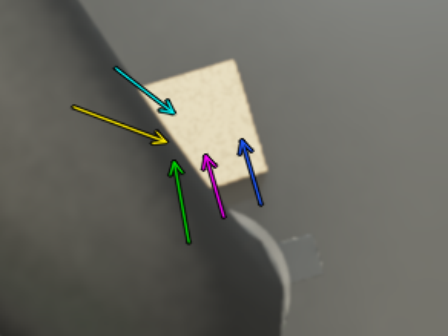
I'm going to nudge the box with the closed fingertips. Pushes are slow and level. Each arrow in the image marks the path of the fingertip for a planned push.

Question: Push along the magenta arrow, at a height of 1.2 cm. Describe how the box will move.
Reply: It slides along with almost no turn.
